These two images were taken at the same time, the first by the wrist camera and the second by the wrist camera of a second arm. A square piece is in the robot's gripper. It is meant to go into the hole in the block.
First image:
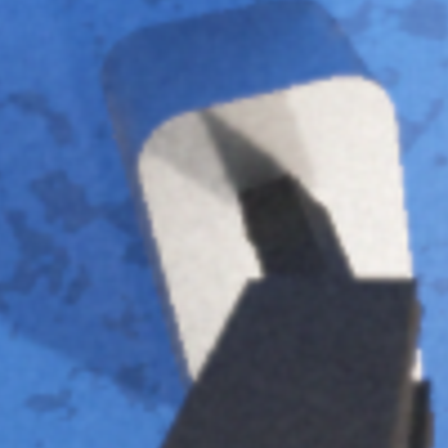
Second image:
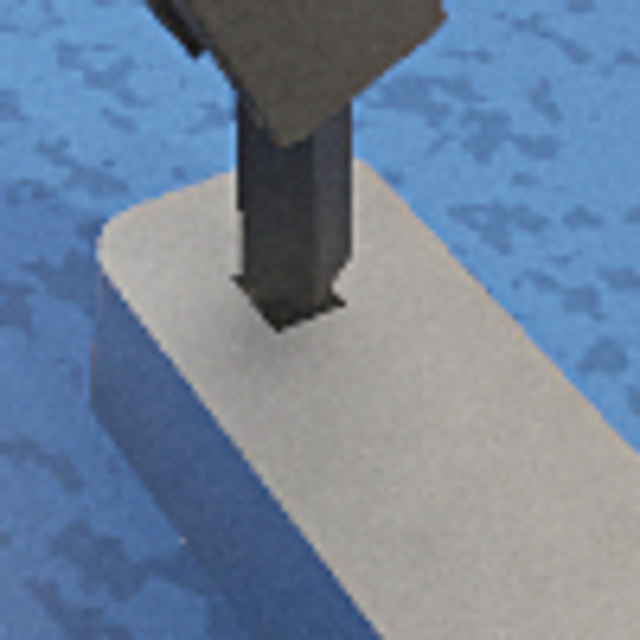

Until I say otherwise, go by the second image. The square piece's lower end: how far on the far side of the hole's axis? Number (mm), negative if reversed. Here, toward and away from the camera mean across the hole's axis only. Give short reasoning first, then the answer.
The second image: tip at (296, 273), hole at (288, 290)
The first image: tip at (284, 208), hole at (272, 209)
Let g be the gap along the axis, d the offset away from the second image's camera, and s the offset to the right in the second image
s ≈ 0.4 mm
In the second image it looks 1.7 mm out along the axis: 0.69 g + 0.72 d = 1.7
In the first image it looks 0.4 mm out along the axis: 0.61 g - 0.48 d + 0.63 s = 0.4
Solving: g = 1.2 mm, d = 1.2 mm
Final answer: +1.2
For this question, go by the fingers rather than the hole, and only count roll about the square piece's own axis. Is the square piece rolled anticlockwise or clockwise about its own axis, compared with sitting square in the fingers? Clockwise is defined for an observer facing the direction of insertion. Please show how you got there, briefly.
Across its tip, its midline runs from (259, 260) to (333, 286)
Square in the fingers, that would run from (273, 248) to (318, 298)
So it's rolled about 31° anticlockwise
Final answer: anticlockwise
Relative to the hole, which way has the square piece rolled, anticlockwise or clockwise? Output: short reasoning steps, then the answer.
Across its tip, its midline runs from (259, 260) to (333, 286)
Matched to the hole, that would run from (273, 248) to (318, 298)
So it's rolled about 31° anticlockwise
Final answer: anticlockwise
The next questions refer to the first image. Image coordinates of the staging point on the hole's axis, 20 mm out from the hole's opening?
(326, 311)
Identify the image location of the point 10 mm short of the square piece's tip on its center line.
(301, 254)
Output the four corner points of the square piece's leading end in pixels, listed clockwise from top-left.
(239, 208), (287, 169), (328, 208), (280, 245)
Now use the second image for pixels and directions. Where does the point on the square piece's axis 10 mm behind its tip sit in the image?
(294, 192)
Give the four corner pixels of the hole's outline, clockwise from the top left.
(230, 276), (300, 250), (347, 304), (275, 333)
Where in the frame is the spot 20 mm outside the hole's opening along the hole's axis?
(312, 127)
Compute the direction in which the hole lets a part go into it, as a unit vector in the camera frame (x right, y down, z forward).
[-0.01, 0.77, 0.63]
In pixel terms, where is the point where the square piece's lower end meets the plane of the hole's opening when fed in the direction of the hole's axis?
(294, 281)
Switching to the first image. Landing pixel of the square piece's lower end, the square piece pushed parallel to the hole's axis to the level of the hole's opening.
(281, 202)
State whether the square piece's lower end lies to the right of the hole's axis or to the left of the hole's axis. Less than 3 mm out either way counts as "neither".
neither
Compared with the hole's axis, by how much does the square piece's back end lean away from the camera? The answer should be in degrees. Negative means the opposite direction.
-5
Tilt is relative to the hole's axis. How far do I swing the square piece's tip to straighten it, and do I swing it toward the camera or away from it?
5°, toward the camera
